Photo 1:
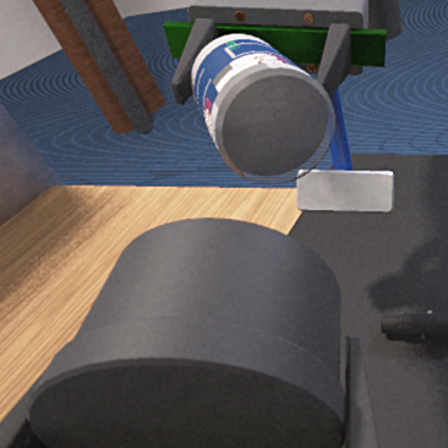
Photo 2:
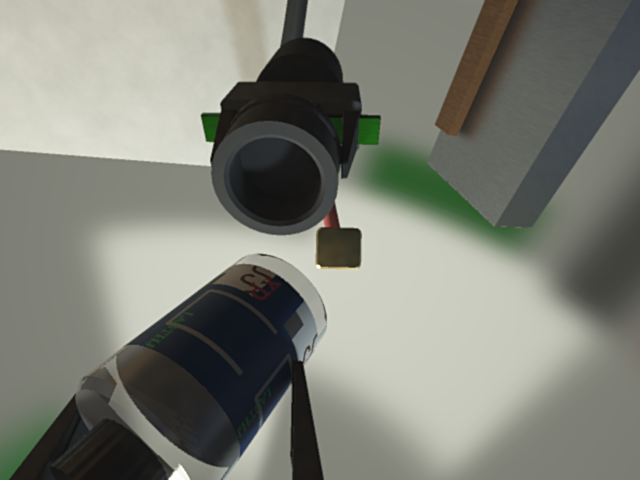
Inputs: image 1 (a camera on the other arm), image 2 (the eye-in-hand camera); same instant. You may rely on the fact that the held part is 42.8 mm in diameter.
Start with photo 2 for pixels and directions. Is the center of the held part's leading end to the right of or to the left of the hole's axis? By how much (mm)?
Right, 12 mm
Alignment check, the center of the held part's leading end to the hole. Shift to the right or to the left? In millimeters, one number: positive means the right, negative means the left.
-12
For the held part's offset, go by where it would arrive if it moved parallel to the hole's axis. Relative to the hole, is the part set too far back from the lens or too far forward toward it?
Too far back from the lens, 16 mm.
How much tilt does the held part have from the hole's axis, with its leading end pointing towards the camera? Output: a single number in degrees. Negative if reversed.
-1
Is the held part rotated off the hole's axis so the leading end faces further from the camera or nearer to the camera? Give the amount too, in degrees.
Further, 1°
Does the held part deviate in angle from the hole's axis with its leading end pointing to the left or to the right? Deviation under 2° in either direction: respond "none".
Right
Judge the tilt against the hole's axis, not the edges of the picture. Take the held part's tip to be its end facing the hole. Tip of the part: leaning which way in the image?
Right
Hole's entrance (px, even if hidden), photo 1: (231, 298)
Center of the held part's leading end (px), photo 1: (280, 131)
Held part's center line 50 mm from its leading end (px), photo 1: (247, 91)
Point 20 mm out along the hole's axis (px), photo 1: (245, 245)
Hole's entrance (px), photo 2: (274, 184)
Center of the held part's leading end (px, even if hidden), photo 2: (278, 301)
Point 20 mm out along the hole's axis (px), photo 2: (268, 207)
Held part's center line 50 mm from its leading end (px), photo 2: (177, 406)
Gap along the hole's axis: 57 mm
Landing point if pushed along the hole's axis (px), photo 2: (293, 217)
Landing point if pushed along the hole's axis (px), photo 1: (251, 251)
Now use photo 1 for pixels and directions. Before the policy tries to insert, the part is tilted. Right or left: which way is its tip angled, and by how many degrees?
Right, 20 degrees
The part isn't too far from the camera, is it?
No, it isn't.
